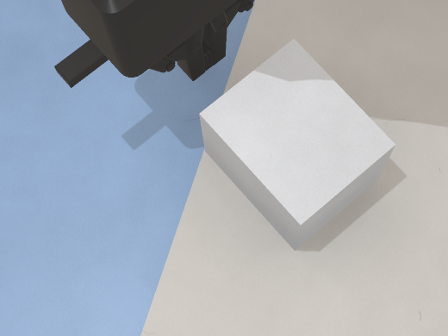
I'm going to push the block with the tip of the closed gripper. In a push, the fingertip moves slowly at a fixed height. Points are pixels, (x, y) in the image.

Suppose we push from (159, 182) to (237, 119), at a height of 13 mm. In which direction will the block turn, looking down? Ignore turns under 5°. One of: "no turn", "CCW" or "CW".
CW
